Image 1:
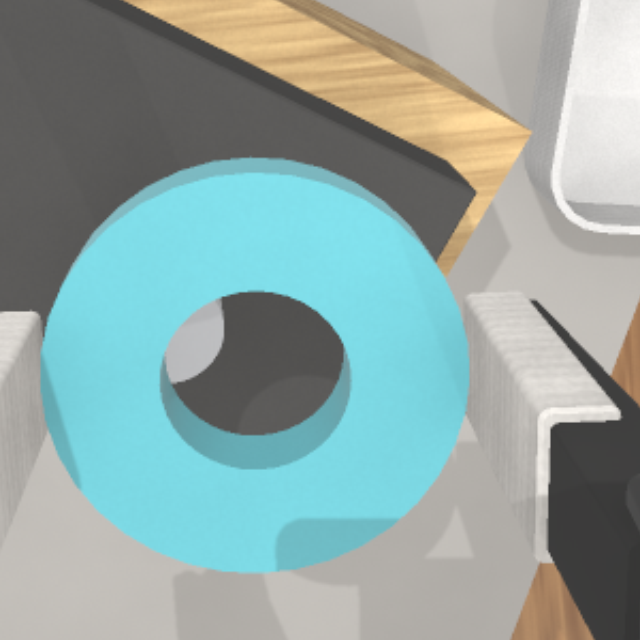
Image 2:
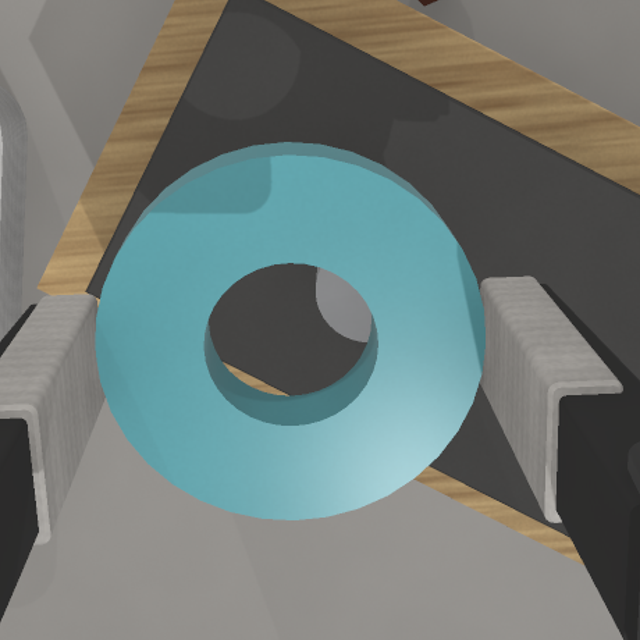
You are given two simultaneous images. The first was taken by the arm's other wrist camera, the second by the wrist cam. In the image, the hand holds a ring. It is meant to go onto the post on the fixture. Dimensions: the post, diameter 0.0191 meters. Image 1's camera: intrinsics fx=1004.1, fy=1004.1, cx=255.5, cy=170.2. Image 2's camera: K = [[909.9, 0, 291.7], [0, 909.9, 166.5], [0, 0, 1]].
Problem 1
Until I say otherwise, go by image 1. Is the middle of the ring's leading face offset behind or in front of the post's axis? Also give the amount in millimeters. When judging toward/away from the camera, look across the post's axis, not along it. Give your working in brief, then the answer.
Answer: Image 1: leading end at [254, 353], post at [165, 330]
Image 2: leading end at [290, 320], post at [369, 291]
Let g be the gap along the axis, d the offset away from image 1's camera, and s the offset to the right in image 1
s ≈ 13.5 mm
In image 1 it looks 3.5 mm out along the axis: 0.43 g + 0.9 d - 0.09 s = 3.5
In image 2 it looks 3.5 mm out along the axis: 0.28 g - 0.96 d - 0.06 s = 3.5
Solving: g = 12.6 mm, d = -0.8 mm
Final answer: 0.8 mm in front

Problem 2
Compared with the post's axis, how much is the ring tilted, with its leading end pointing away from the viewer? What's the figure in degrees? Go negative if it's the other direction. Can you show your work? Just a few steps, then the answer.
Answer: If it were straight, the ring would be seen about 27° from end-on
It's seen about 23° from end-on
Its rear end leans 27 - 23 = 4° toward the viewer, so its leading end points away from the viewer
Final answer: 4

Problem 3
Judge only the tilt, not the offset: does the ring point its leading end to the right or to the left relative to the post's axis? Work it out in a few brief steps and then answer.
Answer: Leading end at [254, 353]
10 mm back along its center line: [255, 381]
If it were straight, that would be at [260, 385]
The difference has a component of 4.4 px to the left
At about 7.1 px/mm, that's 4.4 / 7.1 = 0.6 mm
Its rear end leans asin(0.6 / 10) = 3° that way, so its leading end points to the right
Final answer: right

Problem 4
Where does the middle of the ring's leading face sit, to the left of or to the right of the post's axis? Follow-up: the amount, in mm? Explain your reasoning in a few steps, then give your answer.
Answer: Leading end at [254, 353], post at [165, 330]
Gap along the axis ≈ 12.3 mm
Pushed straight on, it lands at [248, 318]
Its miss has a component of 83.4 px to the right
Scale that way ≈ 6.19 px/mm
Offset = 83.4 / 6.19 = 13.5 mm
Final answer: 13.5 mm right
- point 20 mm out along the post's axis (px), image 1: [165, 392]
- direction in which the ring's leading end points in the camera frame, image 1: [-0.02, -0.22, 0.98]
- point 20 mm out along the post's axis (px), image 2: [373, 327]
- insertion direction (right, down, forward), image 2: [0.05, -0.15, 0.99]
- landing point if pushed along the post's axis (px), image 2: [293, 298]

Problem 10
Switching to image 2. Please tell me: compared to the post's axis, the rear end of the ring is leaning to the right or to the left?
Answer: right
